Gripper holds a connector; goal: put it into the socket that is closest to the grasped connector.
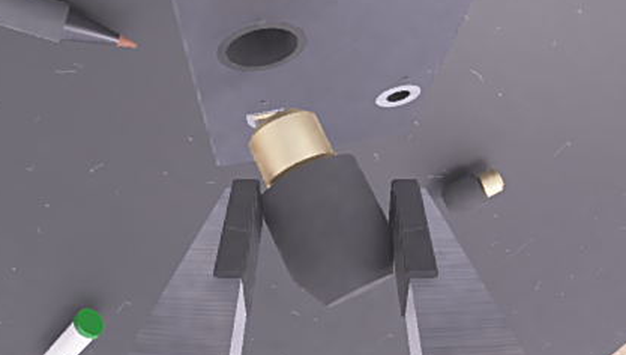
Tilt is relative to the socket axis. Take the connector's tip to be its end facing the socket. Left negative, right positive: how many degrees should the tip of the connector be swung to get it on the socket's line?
13°
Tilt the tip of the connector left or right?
Right
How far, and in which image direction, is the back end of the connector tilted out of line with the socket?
13° to the right
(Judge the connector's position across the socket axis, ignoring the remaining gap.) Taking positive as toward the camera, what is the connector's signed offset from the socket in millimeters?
-4.8 mm
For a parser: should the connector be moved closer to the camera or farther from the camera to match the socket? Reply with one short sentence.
It should be moved closer to the camera.
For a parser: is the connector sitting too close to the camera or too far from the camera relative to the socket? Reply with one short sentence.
It is too far from the camera.
